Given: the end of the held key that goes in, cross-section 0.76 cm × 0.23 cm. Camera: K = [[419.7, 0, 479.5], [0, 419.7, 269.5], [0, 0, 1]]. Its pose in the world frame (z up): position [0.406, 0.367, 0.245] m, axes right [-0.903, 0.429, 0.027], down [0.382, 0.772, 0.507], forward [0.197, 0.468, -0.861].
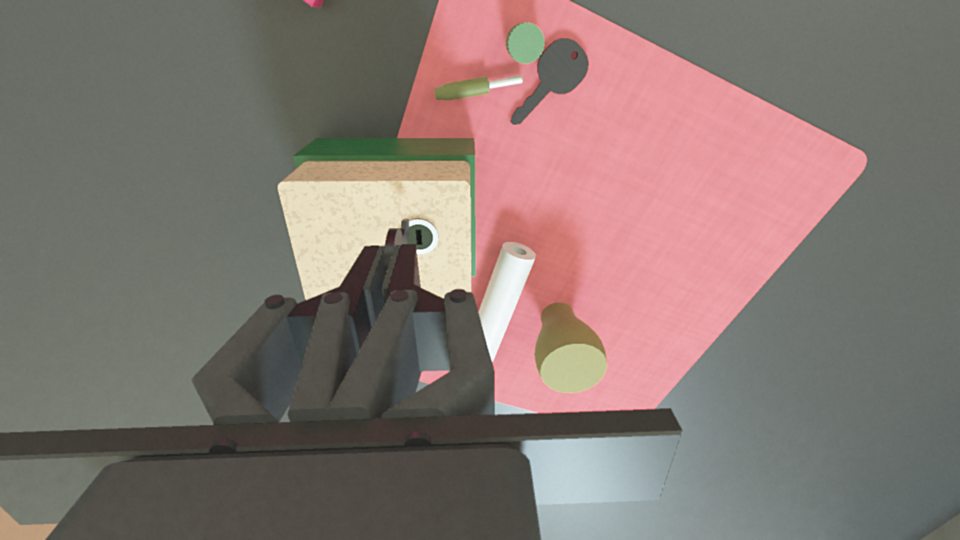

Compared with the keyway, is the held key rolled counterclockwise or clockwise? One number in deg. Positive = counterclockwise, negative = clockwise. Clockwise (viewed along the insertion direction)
1
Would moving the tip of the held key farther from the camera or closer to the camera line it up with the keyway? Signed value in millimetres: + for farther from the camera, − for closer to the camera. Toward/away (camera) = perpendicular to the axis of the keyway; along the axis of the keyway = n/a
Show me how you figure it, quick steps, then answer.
Tip at (406, 221), keyway at (418, 237)
Gap along the axis ≈ 6.5 mm
Pushed straight in, it lands at (408, 215)
Its miss has a component of 18.4 px closer to the camera
Scale that way ≈ 1.98 px/mm
Offset = 18.4 / 1.98 = 9.3 mm
=> 9.3
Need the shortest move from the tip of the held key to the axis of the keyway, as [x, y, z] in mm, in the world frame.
[1.2, 11.6, 0.0]
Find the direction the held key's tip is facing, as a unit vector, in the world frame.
[0.02, -0.01, -1.00]
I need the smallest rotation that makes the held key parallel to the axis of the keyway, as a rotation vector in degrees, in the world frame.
[1, 1, 0]
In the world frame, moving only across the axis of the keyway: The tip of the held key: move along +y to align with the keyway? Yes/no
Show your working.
Move right ≈ 7.1 mm, along [-0.73, 0.68, 0.00]
Move farther from the camera ≈ 9.3 mm, along [0.68, 0.73, 0.00]
y: 7.1 × 0.68 + 9.3 × 0.73 = 11.6 mm
=> yes
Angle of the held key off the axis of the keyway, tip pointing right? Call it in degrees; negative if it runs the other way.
-1
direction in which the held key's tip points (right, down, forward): [-0.05, -0.51, 0.86]
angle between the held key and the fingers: 1 degree
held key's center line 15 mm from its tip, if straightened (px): (402, 236)
